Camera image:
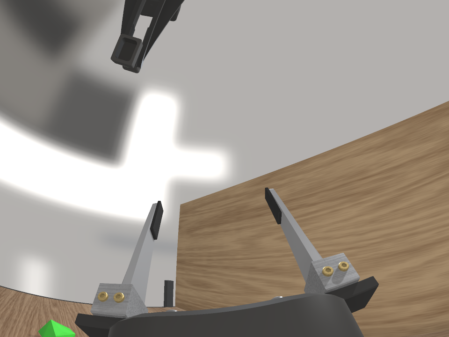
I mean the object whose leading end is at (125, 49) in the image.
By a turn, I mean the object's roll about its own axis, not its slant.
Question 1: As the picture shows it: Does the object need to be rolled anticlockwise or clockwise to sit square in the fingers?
Anticlockwise
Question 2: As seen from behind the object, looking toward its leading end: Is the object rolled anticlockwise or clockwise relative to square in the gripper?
Anticlockwise
